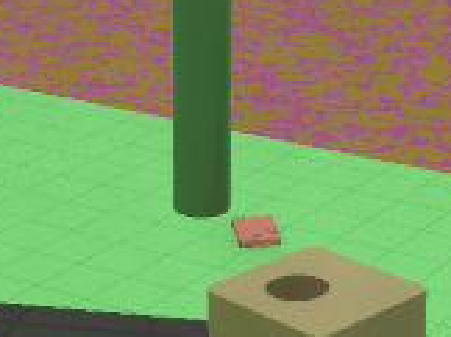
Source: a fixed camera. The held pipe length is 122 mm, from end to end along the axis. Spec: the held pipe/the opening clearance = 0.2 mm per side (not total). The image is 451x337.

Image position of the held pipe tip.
(201, 205)
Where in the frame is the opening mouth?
(297, 287)
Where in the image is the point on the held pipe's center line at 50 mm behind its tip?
(202, 26)
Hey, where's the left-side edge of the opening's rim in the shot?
(265, 288)
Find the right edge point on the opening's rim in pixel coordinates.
(329, 286)
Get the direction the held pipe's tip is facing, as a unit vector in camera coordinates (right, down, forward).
[-0.02, 0.92, 0.39]
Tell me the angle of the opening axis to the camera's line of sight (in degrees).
66 degrees
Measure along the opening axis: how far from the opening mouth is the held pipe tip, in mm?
8 mm
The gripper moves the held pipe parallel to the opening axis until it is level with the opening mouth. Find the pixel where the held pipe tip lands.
(202, 233)
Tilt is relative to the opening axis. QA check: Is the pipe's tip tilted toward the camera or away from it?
The tip is tilted 5° away from the camera.
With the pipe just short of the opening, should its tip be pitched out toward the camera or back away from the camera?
Out toward the camera
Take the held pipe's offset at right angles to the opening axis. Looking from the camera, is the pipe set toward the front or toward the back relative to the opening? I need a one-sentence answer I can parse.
It is set toward the back.
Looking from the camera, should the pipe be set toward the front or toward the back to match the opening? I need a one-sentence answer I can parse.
It should be set toward the front.
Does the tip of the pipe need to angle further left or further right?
Further right
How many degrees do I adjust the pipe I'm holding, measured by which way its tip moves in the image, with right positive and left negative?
2°
